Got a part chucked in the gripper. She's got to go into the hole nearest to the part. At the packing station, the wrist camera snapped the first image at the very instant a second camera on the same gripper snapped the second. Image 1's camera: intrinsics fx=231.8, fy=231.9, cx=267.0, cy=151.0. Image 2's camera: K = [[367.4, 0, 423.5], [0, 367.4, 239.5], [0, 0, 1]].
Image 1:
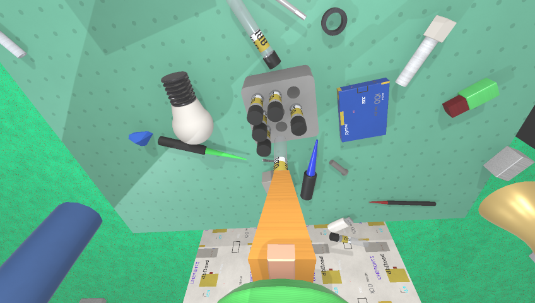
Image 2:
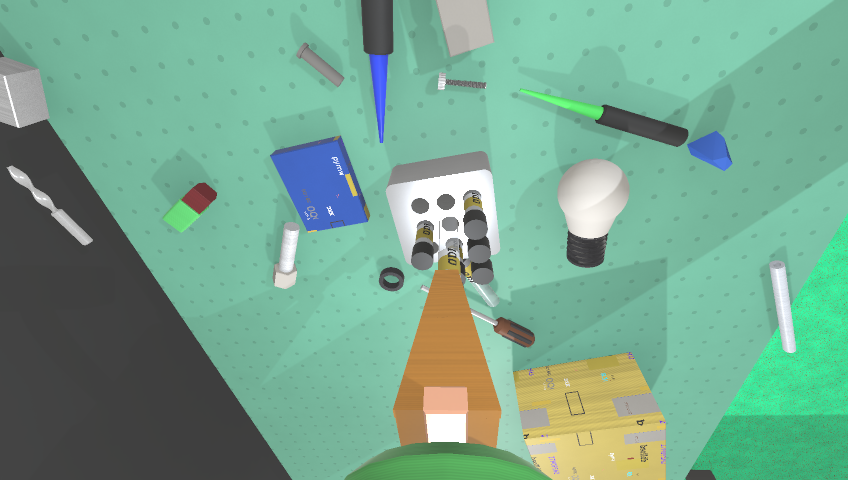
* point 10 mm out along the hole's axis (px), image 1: (281, 131)
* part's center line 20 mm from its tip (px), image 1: (280, 152)
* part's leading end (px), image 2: (448, 222)
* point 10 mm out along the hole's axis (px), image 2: (445, 209)

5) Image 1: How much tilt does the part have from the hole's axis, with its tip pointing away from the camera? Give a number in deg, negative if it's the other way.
1
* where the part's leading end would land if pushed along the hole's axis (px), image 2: (448, 202)
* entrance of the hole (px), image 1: (281, 126)
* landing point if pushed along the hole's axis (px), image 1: (280, 126)

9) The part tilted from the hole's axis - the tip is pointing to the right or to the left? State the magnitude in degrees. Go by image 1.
1° right
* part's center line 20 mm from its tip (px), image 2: (448, 241)
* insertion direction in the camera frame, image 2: [0.06, -0.56, 0.82]
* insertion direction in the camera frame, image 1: [0.03, -0.60, 0.80]
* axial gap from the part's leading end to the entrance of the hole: 24.5 mm
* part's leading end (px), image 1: (280, 140)
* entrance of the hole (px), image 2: (445, 202)

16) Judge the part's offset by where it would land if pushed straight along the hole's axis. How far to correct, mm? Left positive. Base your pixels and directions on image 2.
1.5 mm

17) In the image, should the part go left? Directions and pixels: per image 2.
Yes
